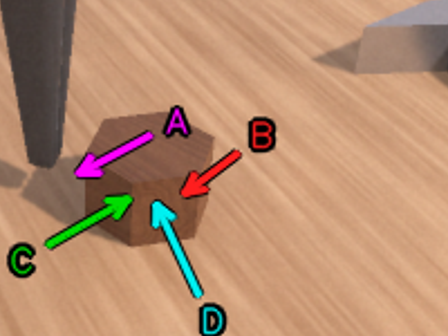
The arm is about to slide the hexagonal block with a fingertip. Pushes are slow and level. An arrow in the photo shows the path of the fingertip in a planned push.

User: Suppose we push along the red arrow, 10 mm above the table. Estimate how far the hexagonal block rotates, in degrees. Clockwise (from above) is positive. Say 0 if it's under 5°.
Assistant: 31
